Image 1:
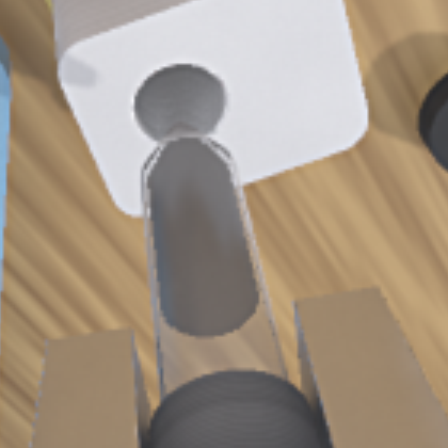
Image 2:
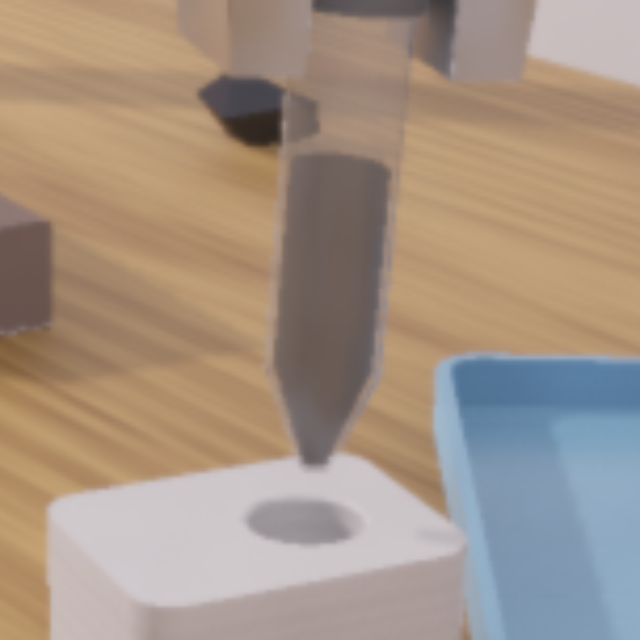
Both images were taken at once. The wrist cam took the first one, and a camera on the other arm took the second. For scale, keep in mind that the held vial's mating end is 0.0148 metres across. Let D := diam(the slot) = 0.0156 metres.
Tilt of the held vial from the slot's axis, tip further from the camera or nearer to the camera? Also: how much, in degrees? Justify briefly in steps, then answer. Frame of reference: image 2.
If it were straight, the held vial would be seen about 67° from end-on
It's seen about 68° from end-on
Its back end leans 68 - 67 = 1° further from the camera, so its tip points nearer to the camera
Final answer: nearer, 1 degree
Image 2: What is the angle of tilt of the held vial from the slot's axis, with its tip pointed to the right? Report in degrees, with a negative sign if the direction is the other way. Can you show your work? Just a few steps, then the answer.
Tip at (313, 468)
50 mm back along its center line: (347, 87)
If it were straight, that would be at (324, 87)
The difference has a component of 22.8 px to the right
At about 8.29 px/mm, that's 22.8 / 8.29 = 2.8 mm
Its back end leans asin(2.8 / 50) = 3° that way, so its tip points to the left
Final answer: -3
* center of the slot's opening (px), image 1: (180, 107)
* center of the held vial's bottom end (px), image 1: (181, 131)
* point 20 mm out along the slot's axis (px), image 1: (199, 174)
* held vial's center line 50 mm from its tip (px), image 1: (219, 358)
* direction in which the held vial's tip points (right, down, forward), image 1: [-0.07, -0.58, 0.81]
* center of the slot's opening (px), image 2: (306, 518)
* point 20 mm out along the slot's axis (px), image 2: (310, 375)
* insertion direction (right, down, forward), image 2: [-0.04, 0.91, 0.41]
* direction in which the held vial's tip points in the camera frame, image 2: [-0.10, 0.91, 0.40]
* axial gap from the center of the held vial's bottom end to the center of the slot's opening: 7.0 mm
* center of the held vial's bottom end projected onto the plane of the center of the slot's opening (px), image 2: (312, 517)
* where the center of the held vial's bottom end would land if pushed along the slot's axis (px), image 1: (175, 109)
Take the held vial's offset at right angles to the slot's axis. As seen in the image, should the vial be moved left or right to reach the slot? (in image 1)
Right
